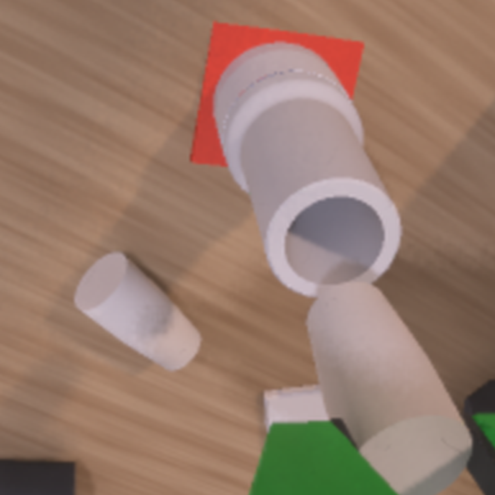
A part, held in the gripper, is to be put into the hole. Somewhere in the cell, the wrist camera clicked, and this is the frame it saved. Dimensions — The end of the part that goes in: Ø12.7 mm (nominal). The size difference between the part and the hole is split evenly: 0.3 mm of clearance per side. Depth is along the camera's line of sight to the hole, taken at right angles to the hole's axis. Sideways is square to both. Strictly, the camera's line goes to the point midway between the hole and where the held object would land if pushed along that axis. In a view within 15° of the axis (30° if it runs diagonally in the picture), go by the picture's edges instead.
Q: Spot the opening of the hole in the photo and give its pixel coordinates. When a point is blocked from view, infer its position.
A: [334, 242]
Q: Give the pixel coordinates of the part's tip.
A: [347, 316]
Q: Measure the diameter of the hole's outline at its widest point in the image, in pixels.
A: 102
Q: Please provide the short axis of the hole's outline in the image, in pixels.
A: 86
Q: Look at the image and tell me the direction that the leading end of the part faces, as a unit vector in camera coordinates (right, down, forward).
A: [-0.01, -0.58, 0.81]
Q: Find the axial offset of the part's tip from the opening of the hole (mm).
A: 11.0
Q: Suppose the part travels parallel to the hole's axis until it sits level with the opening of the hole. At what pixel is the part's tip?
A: [329, 265]
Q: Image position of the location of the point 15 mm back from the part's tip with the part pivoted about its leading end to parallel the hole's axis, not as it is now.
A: [375, 399]
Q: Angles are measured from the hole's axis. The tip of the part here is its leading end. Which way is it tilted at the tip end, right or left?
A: left
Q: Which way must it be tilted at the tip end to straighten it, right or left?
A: right
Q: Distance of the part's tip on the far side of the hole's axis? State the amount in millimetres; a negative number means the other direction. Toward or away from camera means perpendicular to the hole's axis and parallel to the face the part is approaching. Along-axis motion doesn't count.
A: +3.2
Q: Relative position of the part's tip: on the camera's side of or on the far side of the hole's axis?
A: Far side
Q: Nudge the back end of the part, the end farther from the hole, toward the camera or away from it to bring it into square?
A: Toward the camera
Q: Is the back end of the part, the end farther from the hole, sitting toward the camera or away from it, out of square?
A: Away from it
